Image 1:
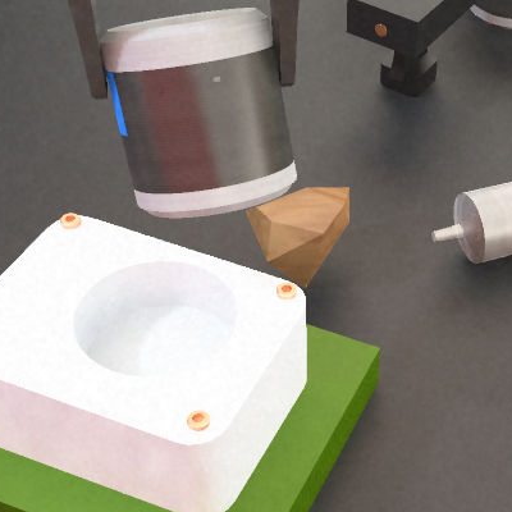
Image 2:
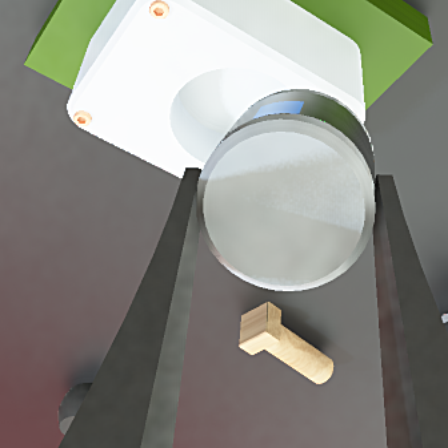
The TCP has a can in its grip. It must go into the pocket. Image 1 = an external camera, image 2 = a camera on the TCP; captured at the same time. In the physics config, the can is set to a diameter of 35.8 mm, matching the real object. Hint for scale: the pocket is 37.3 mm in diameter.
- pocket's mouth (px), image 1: (156, 316)
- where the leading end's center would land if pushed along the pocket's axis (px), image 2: (300, 95)
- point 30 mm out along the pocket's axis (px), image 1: (141, 218)
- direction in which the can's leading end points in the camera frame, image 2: [0.12, -0.25, 0.96]
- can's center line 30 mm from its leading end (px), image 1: (192, 63)
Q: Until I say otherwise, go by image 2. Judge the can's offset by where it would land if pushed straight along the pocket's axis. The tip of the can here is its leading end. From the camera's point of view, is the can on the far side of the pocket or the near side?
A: The near side
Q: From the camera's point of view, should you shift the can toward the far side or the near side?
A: The far side
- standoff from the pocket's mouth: 25.4 mm
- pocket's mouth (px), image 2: (237, 122)
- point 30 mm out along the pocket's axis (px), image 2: (228, 200)
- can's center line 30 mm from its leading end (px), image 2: (287, 196)
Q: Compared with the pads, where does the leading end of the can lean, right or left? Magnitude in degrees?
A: right, 5°
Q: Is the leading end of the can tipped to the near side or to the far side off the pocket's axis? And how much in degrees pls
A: far side, 28°
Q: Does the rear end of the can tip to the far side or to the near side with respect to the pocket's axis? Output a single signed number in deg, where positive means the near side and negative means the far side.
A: 28
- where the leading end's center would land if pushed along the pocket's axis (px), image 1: (226, 277)
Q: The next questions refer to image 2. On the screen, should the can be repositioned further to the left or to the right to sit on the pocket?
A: It should be repositioned further to the left.
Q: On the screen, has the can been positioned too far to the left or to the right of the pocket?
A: It has been positioned too far to the right.
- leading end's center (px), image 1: (219, 197)
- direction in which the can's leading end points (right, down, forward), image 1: [0.13, 0.93, 0.34]
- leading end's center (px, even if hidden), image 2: (300, 160)
